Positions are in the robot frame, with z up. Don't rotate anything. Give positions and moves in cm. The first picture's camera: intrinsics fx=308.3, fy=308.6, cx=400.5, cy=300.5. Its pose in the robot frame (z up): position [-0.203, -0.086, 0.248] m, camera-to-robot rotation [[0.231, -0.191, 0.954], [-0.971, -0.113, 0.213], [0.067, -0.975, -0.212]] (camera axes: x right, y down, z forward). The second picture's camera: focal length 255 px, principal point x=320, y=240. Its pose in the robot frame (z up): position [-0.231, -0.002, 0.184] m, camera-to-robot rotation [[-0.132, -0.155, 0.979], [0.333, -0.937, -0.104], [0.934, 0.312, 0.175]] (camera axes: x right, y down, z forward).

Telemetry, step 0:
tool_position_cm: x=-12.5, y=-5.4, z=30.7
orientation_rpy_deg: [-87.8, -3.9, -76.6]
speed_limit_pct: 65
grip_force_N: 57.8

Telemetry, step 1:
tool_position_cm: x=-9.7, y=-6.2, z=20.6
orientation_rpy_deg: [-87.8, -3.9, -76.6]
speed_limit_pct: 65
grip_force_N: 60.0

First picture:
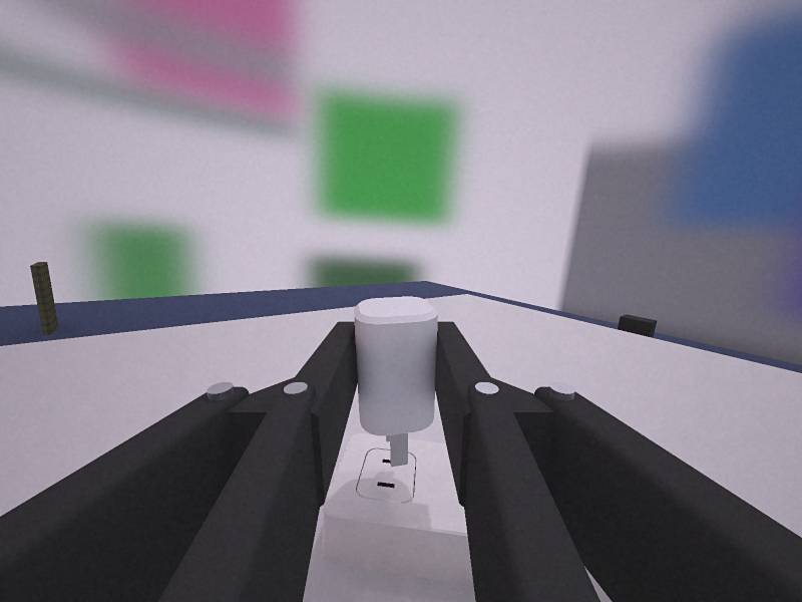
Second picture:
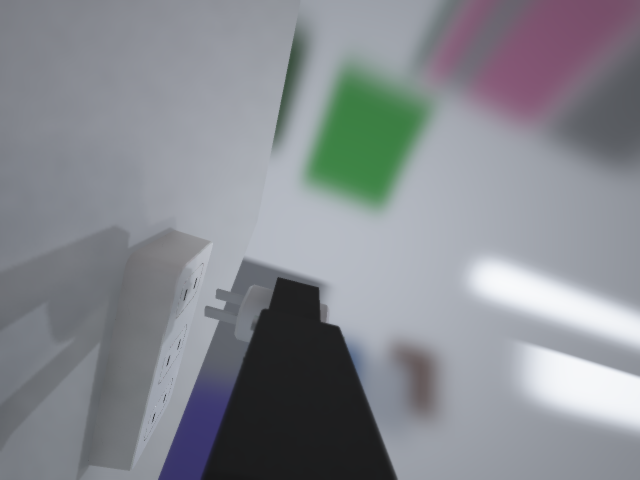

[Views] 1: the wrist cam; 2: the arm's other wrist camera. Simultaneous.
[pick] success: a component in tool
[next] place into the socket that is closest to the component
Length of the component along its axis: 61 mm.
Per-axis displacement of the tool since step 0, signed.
x=2.8, y=-0.8, z=-10.1
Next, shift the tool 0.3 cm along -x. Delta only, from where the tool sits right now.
x=-0.3, y=0.0, z=0.0
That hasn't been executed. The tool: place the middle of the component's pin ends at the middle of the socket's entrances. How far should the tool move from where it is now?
x=0.2, y=0.3, z=-1.2
